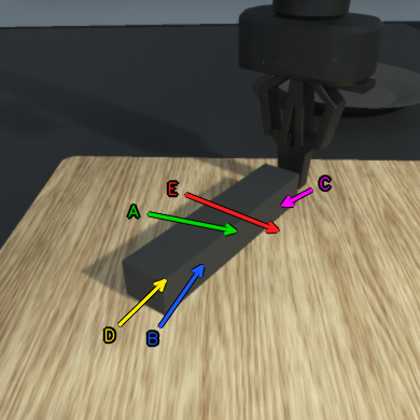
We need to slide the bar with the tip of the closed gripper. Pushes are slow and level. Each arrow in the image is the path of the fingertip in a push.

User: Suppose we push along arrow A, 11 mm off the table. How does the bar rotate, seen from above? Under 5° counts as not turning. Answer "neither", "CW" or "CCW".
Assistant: neither
